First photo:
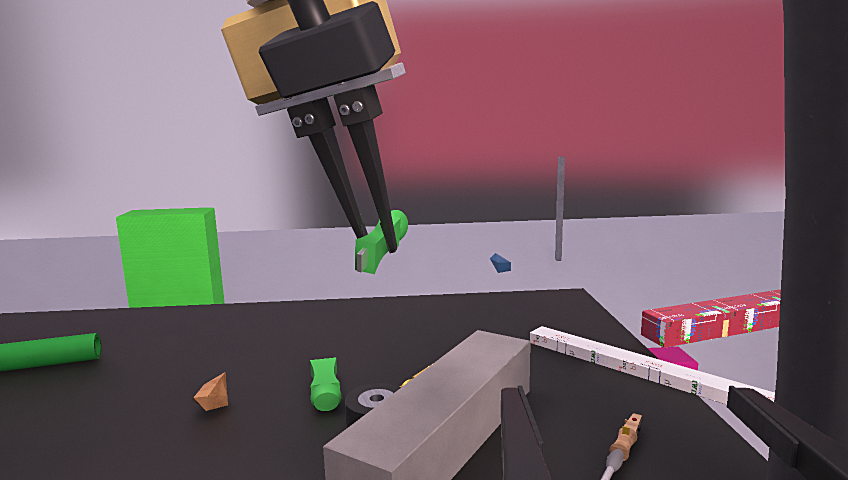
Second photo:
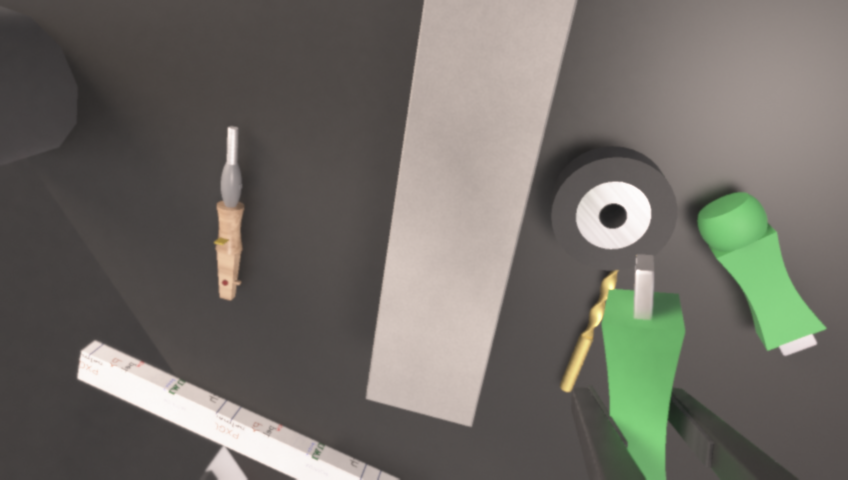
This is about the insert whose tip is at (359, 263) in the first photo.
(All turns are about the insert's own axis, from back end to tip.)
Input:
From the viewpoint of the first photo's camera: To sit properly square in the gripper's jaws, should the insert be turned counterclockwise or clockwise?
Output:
counterclockwise
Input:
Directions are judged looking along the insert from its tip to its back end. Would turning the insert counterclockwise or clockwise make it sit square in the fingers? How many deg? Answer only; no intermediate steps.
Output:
21° counterclockwise
